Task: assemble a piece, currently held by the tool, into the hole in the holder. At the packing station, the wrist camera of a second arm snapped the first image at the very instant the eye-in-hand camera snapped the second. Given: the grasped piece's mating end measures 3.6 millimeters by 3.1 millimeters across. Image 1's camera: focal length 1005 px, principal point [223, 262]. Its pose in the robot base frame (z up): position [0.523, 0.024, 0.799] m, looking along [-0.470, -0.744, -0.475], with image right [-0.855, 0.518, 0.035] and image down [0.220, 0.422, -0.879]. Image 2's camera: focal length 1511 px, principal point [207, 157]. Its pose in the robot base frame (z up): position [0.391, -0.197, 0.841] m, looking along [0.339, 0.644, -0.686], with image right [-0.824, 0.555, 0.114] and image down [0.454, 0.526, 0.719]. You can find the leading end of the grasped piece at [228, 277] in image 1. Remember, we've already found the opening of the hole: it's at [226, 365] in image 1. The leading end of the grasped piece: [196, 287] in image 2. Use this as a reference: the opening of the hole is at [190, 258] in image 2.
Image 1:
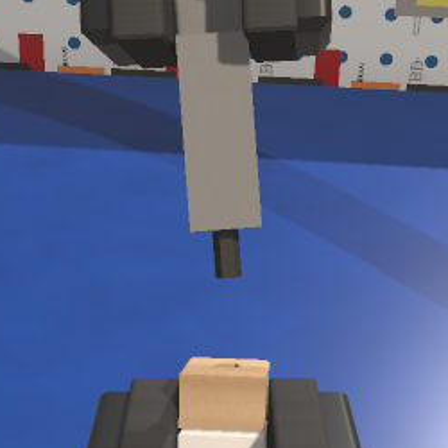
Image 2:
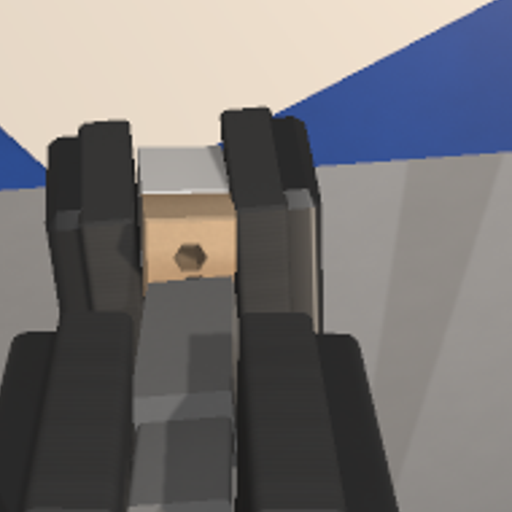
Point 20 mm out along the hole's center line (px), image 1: [229, 217]
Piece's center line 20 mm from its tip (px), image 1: [217, 130]
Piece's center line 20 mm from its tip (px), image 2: [190, 370]
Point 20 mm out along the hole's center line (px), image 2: [201, 339]
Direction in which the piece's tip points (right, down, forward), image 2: [0.02, -0.34, 0.94]
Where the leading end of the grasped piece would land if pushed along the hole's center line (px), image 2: [189, 243]
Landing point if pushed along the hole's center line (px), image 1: [226, 362]

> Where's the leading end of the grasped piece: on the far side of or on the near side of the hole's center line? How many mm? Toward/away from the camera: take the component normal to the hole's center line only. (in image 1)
Far side, 2 mm

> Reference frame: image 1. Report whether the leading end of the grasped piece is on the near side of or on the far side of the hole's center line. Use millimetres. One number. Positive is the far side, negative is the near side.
2

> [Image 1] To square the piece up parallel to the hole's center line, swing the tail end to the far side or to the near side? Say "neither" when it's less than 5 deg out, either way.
neither
